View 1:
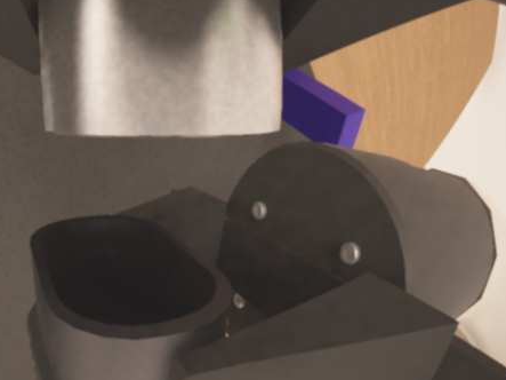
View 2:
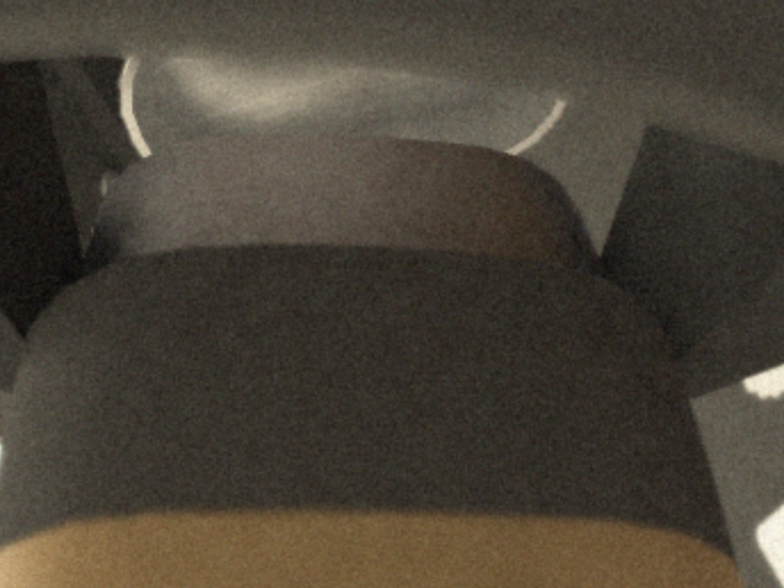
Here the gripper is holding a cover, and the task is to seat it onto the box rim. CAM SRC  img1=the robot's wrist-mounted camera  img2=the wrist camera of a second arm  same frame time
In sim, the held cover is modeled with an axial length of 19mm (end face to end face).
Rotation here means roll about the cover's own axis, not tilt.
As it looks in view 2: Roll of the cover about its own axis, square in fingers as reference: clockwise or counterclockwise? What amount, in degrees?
0°
